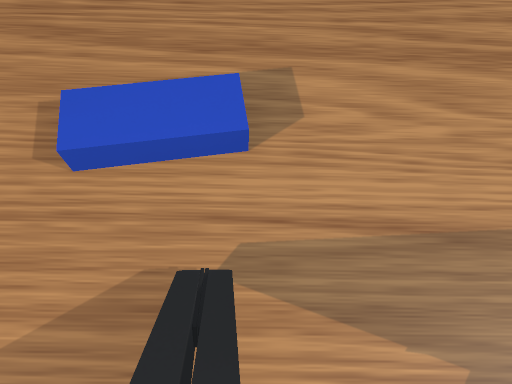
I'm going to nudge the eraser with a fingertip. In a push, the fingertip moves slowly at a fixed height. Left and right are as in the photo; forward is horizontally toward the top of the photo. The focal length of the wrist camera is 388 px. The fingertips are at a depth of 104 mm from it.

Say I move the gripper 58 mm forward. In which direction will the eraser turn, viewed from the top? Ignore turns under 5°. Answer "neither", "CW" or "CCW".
CCW
